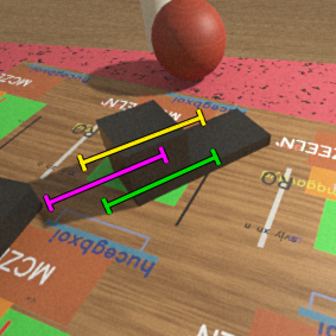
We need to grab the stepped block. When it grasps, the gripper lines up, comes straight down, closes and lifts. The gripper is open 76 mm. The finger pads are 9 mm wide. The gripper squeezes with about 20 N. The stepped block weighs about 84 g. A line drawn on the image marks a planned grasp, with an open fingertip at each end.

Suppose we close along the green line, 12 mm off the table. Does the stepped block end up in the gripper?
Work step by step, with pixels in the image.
Open fingertips: (106, 206) and (215, 157)
Way in: clear.
The fingers overlap it by 28 mm from their tips.
Width at the pads: 38 mm
Once gripped, the pads press on it head-on.
Weight: about 84 g
Center of mass: (168, 149), 25 mm horizontally from the middle of where it's gripped
The pads can hold that.
Answer: Yes
